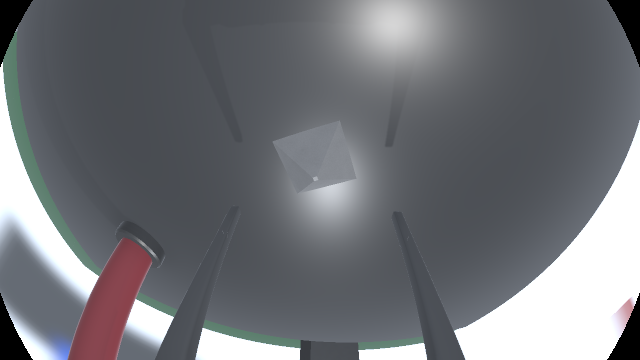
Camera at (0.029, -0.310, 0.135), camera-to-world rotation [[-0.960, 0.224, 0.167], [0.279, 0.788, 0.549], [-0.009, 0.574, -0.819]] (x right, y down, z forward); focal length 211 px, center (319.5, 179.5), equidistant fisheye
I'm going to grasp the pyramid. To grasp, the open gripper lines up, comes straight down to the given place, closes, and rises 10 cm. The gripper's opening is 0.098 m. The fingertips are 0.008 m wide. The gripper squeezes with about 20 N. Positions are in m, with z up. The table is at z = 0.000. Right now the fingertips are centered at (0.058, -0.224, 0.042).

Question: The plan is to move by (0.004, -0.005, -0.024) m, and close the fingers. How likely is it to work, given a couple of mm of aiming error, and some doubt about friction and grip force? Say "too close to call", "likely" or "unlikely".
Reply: unlikely

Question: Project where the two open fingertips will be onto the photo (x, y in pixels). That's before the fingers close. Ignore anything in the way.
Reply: (241, 183) and (377, 187)

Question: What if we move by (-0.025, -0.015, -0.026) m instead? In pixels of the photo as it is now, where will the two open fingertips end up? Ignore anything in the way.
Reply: (272, 160) and (414, 166)

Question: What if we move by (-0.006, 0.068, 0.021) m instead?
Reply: (285, 287) and (406, 285)

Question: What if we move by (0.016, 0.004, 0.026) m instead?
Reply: (211, 247) and (376, 257)

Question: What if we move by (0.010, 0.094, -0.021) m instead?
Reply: (285, 263) and (381, 264)

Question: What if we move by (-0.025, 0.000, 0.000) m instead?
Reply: (273, 202) and (427, 205)

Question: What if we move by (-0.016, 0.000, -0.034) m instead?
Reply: (272, 174) and (401, 178)

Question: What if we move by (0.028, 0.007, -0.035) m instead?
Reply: (229, 192) and (347, 197)
